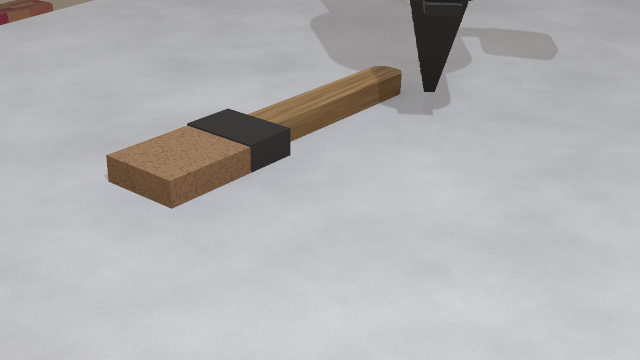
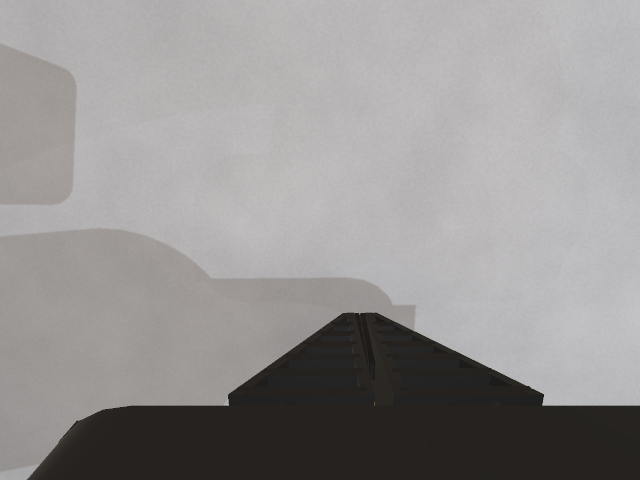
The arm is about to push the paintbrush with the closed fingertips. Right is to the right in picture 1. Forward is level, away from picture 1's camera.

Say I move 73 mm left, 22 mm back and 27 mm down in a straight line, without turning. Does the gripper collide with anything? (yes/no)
yes
